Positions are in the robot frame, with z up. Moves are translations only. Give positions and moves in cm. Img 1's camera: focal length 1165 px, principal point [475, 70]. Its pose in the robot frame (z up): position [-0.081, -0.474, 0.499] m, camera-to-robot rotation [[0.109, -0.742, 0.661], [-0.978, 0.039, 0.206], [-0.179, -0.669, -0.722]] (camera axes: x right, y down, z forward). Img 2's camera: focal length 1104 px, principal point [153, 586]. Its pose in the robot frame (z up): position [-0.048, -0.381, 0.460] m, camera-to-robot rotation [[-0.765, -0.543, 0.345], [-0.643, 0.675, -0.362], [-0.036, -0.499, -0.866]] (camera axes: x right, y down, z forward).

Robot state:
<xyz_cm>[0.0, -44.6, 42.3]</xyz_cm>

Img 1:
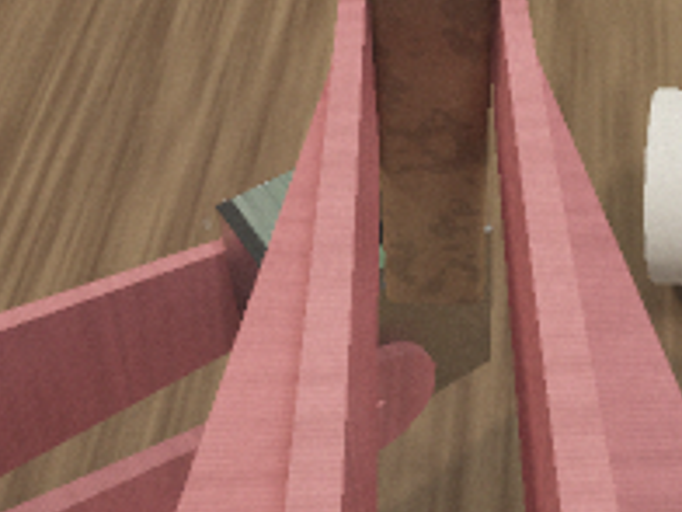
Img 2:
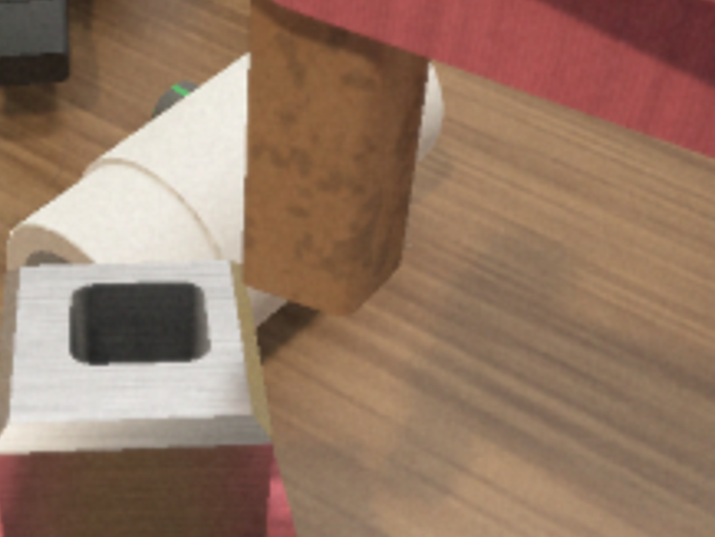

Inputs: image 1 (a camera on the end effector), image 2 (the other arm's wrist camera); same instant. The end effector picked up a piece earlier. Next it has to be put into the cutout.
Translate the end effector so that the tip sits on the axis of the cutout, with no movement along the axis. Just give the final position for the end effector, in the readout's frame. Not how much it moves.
[1.2, -43.6, 42.3]
